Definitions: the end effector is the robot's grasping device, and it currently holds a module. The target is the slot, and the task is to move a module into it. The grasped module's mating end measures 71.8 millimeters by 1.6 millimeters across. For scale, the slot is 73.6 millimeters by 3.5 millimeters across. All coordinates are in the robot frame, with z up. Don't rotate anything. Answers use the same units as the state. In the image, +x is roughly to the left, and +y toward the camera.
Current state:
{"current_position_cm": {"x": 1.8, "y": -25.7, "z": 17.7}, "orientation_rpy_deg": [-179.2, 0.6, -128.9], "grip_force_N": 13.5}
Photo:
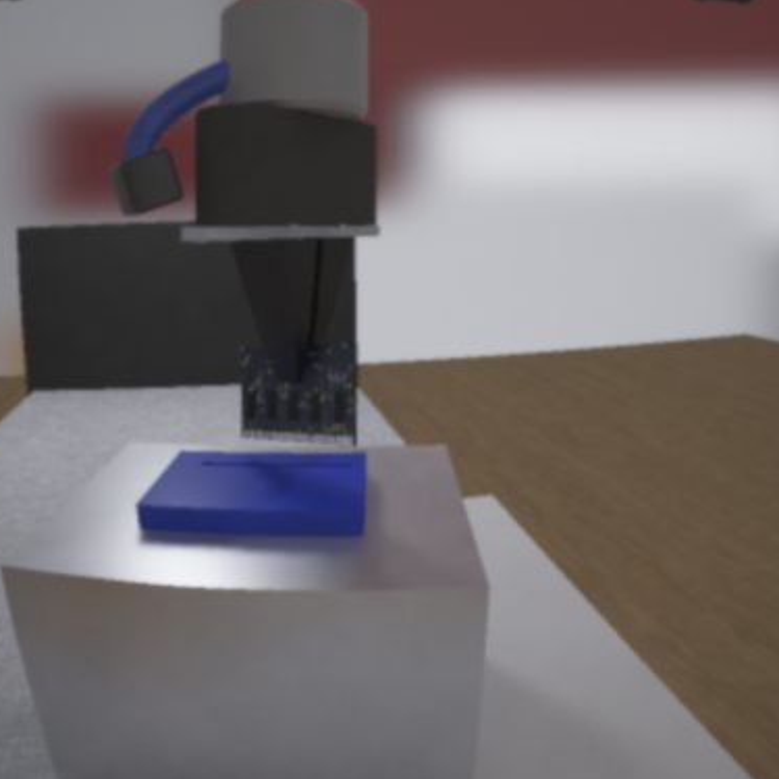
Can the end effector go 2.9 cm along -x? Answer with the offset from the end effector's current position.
{"x": -2.9, "y": 0.0, "z": 0.0}
